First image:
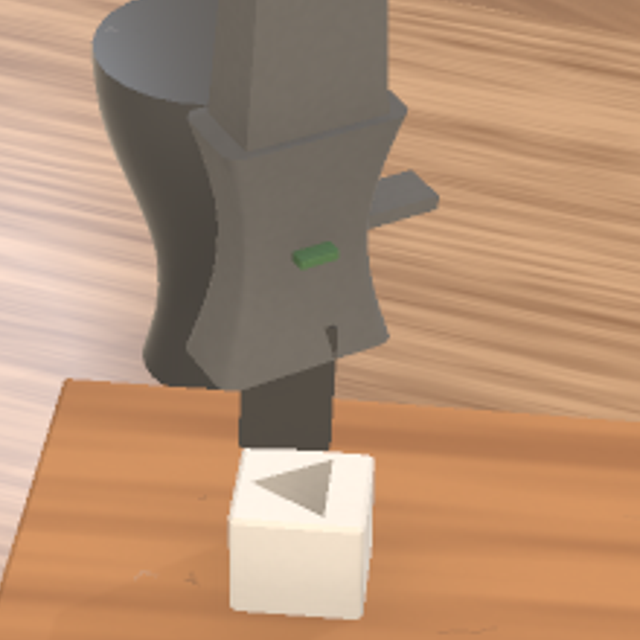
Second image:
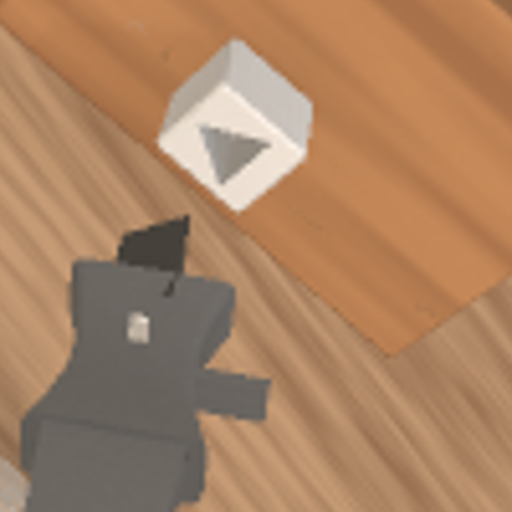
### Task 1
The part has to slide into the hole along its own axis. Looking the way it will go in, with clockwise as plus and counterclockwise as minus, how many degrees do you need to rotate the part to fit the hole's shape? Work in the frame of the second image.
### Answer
+36.5°

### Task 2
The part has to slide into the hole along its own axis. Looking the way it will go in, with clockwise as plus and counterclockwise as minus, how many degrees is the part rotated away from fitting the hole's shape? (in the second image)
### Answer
-36.5°

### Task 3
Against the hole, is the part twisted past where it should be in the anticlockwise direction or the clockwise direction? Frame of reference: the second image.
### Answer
anticlockwise

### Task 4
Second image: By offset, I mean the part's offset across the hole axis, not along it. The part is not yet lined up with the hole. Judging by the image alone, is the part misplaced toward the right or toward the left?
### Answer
Toward the left

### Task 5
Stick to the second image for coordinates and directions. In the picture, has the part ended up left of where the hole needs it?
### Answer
Yes

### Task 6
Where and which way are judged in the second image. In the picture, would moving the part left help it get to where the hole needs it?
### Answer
No

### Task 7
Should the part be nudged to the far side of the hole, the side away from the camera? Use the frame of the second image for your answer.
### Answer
No

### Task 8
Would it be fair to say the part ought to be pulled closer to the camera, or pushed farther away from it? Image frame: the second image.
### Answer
pulled

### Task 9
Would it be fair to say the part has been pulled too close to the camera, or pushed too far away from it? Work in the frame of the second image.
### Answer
pushed

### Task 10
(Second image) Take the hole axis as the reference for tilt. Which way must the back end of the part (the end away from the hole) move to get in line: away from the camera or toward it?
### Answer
Toward it

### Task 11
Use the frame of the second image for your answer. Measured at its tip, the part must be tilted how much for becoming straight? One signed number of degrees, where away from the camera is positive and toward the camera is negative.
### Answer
+1.8°

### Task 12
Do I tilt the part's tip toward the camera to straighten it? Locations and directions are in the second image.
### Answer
No.

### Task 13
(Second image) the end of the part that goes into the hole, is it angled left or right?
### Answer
left

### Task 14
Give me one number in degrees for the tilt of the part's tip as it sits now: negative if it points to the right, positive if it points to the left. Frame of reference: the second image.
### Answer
+1.5°

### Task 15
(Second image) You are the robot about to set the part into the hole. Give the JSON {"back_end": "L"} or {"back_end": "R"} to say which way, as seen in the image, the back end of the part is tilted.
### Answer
{"back_end": "R"}
